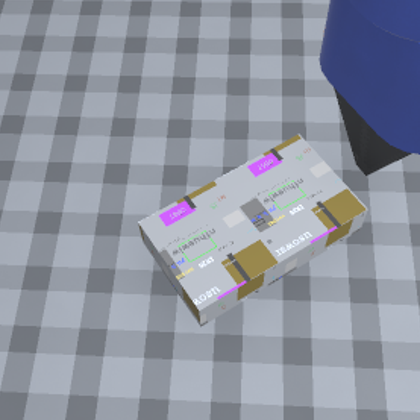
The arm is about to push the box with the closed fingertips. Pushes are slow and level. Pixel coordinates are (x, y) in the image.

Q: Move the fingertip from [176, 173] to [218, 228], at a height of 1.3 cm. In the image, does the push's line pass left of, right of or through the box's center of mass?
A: Left of it

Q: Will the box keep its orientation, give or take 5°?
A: No.
